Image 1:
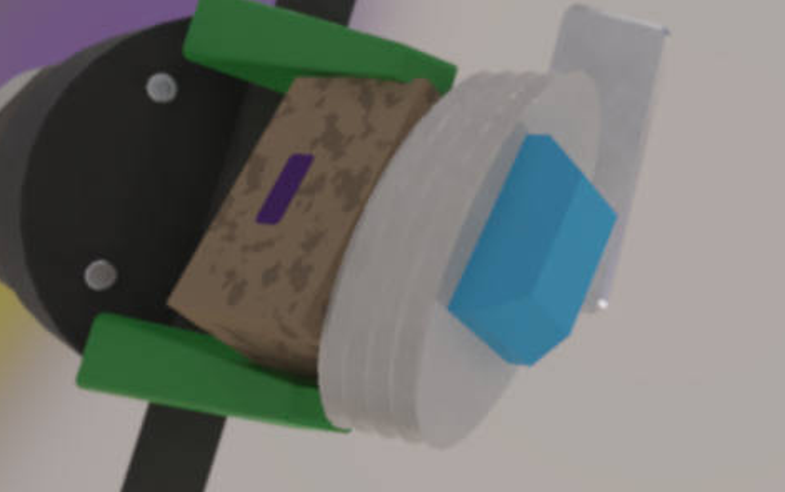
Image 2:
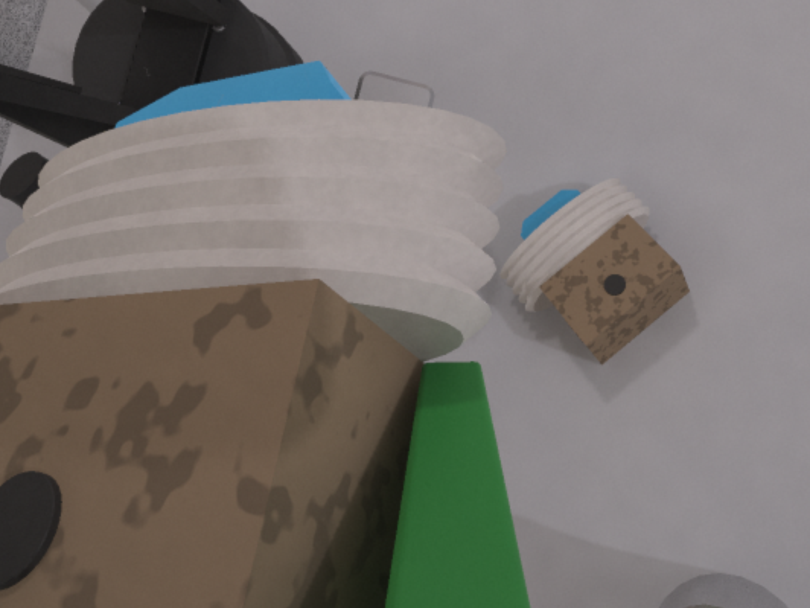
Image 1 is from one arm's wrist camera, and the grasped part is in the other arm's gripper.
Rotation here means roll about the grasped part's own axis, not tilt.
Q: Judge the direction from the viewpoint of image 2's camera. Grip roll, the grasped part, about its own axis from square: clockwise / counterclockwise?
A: counterclockwise
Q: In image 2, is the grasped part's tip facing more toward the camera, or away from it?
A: away
